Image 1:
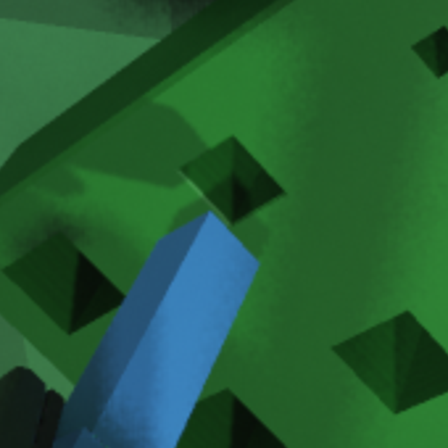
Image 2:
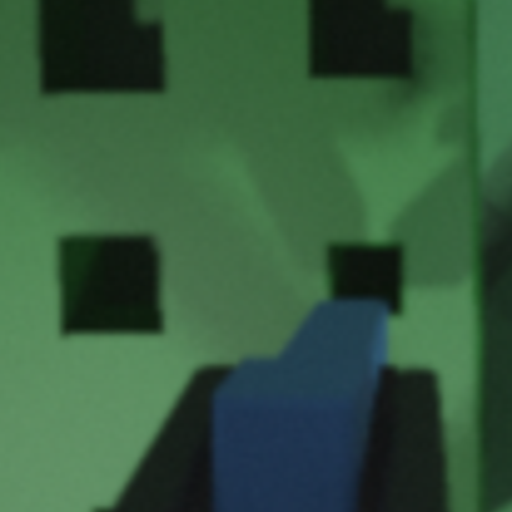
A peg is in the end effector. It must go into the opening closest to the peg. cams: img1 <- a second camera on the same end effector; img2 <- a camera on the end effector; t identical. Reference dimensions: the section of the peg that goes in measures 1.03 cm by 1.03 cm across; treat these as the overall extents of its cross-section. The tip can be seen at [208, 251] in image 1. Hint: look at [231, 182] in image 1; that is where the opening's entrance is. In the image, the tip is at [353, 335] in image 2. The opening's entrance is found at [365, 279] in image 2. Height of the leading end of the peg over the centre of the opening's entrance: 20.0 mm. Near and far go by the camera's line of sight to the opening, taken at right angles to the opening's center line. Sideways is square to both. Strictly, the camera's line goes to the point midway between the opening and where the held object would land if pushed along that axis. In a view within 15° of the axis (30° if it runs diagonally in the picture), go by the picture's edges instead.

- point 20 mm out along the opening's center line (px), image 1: [185, 263]
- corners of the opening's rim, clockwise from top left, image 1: [179, 170], [232, 136], [284, 193], [230, 225]
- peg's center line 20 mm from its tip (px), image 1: [157, 350]
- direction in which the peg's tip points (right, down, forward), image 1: [0.27, -0.58, 0.77]
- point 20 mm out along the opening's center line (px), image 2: [353, 304]
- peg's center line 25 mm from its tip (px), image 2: [330, 379]
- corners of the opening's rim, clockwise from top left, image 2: [328, 244], [401, 242], [403, 314], [330, 316]
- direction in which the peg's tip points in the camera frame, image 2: [0.00, -0.06, 1.00]
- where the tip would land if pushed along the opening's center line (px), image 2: [365, 308]
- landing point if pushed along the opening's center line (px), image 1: [253, 169]
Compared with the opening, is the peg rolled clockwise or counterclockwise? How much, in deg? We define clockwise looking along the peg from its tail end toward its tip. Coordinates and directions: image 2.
2° clockwise
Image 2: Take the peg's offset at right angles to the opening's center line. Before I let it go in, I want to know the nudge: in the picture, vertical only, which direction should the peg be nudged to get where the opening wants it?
Up
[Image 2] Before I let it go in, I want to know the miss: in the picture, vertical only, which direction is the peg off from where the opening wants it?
Down
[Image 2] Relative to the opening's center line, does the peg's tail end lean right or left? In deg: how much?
1° left
